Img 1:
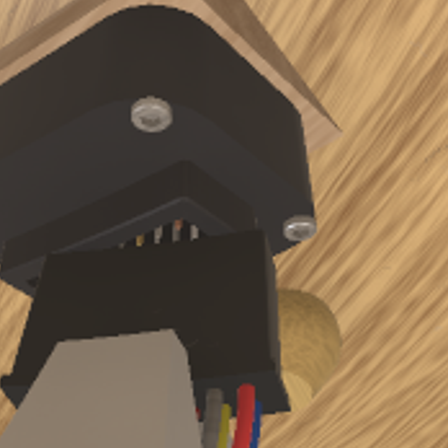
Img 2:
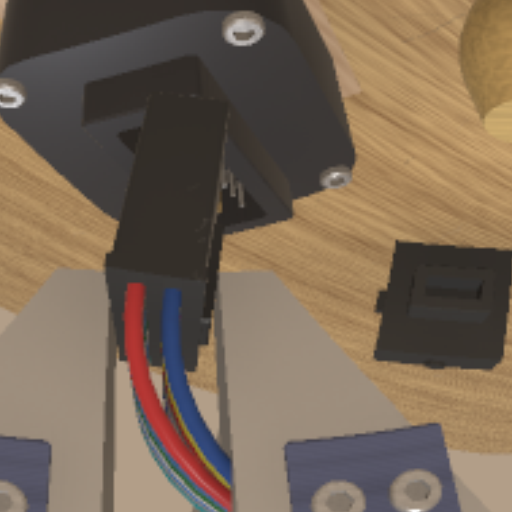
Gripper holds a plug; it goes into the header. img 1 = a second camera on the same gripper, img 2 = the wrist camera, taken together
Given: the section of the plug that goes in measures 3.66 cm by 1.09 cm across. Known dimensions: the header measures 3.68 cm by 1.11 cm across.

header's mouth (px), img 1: (119, 268)
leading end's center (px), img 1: (159, 265)
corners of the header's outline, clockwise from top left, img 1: (23, 281), (182, 217), (227, 247), (68, 307)
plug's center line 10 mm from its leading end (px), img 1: (153, 310)
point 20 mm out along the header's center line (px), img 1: (110, 372)
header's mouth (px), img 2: (198, 180)
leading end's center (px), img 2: (186, 164)
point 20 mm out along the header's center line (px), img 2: (207, 290)
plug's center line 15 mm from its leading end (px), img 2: (171, 248)
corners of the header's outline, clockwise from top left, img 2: (114, 133), (184, 115), (269, 216), (209, 230)
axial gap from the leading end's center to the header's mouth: 2 mm
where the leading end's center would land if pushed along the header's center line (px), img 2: (186, 156)
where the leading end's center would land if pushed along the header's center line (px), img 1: (159, 257)
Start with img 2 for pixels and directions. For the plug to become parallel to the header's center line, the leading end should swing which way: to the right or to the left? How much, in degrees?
11 deg left
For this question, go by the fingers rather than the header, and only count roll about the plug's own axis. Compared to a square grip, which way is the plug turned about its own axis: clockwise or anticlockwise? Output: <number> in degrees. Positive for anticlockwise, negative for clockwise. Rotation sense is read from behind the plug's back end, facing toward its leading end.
0
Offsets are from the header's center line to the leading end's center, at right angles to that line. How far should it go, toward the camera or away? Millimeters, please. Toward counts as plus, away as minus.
-8 mm
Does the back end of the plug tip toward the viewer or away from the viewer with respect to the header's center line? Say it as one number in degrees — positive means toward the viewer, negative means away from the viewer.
1
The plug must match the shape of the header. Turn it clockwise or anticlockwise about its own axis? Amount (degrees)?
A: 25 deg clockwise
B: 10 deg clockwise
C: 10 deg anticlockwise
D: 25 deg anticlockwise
D
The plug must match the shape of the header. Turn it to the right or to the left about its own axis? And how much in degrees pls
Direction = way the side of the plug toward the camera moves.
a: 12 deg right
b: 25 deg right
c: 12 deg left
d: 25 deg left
d
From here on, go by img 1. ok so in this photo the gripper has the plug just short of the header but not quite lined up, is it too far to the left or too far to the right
too far to the right
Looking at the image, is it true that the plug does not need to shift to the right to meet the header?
Yes
